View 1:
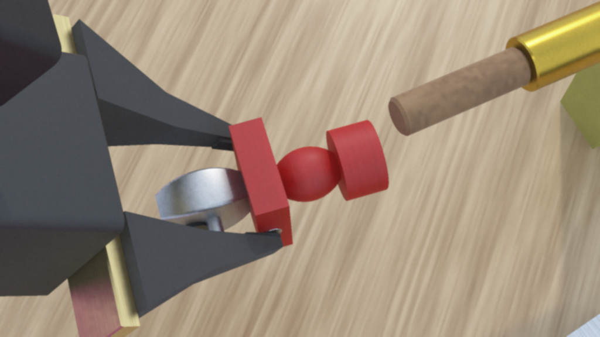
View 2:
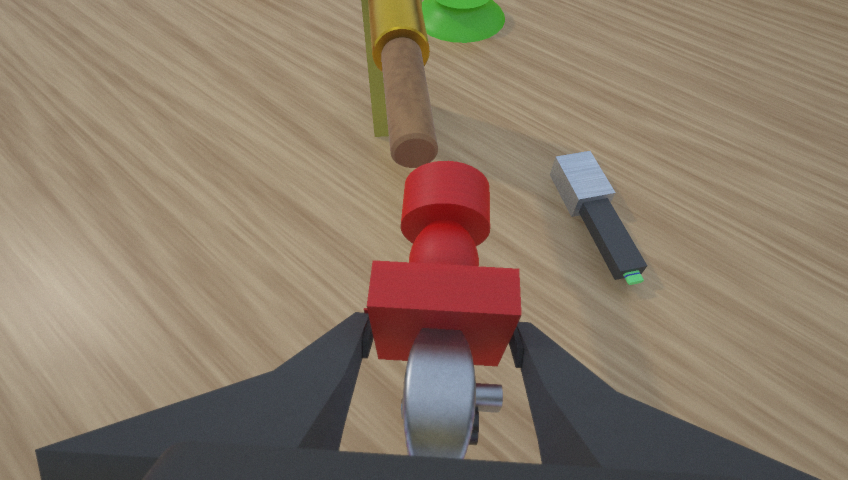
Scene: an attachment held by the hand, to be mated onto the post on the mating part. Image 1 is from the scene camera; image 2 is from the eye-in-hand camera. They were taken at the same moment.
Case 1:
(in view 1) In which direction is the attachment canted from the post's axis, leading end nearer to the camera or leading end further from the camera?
Nearer

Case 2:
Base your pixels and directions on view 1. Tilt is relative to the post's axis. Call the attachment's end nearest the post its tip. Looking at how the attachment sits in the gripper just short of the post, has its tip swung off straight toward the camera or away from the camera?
Its tip has swung 7° toward the camera.

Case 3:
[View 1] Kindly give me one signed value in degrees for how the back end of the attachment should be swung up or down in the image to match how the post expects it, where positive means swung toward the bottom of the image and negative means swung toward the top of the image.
+7°

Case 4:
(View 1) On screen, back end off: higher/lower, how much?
Higher, 7°

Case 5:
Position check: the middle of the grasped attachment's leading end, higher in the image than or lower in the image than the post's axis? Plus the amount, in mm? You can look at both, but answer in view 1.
9 mm lower

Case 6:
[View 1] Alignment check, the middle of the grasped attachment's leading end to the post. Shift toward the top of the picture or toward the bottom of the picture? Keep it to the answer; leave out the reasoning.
Up
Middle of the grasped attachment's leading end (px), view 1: [377, 154]
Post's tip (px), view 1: [396, 117]
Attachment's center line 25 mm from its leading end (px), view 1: [307, 174]
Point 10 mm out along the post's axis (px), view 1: [371, 128]
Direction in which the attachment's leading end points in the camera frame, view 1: [0.96, -0.27, 0.09]
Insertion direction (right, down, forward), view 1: [0.90, -0.38, 0.21]
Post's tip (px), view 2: [414, 153]
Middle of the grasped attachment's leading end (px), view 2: [446, 188]
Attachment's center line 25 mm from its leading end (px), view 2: [443, 262]
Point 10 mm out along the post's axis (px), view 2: [418, 178]
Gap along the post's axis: 12 mm
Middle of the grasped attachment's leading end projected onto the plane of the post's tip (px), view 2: [441, 159]
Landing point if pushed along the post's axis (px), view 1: [407, 141]

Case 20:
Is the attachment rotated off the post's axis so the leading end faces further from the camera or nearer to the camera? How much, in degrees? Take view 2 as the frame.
2° nearer

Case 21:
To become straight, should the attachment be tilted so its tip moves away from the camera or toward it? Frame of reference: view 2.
It should be tilted so its tip moves away from the camera.
